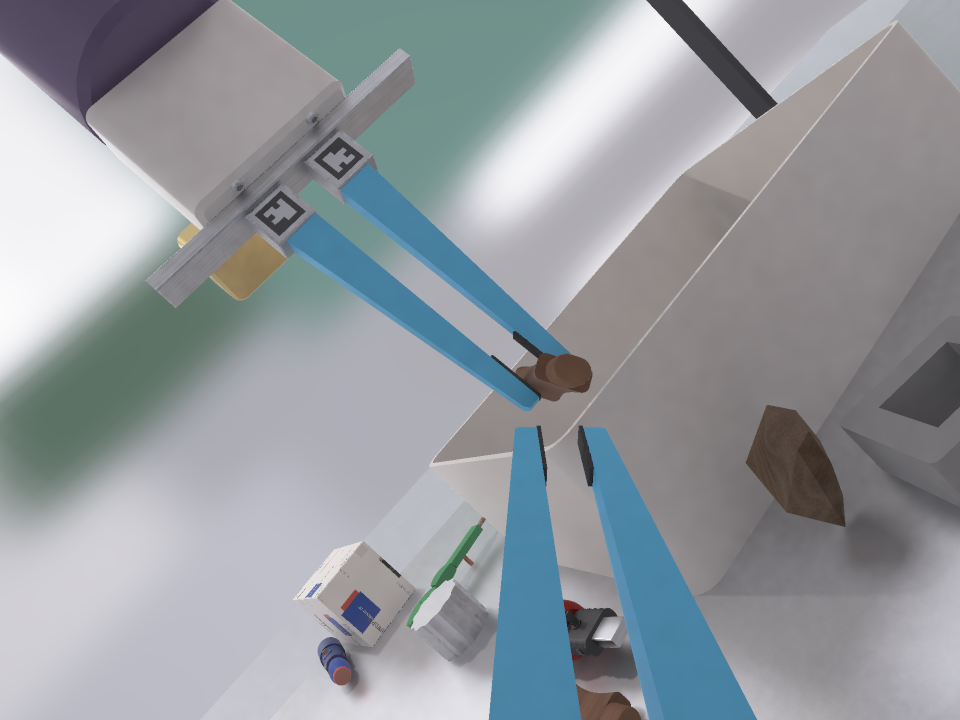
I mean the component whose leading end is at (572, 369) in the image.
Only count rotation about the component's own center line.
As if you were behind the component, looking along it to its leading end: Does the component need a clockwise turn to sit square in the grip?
no

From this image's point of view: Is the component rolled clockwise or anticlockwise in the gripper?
anticlockwise

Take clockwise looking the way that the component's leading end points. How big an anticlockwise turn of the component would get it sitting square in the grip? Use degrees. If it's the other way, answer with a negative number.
+26
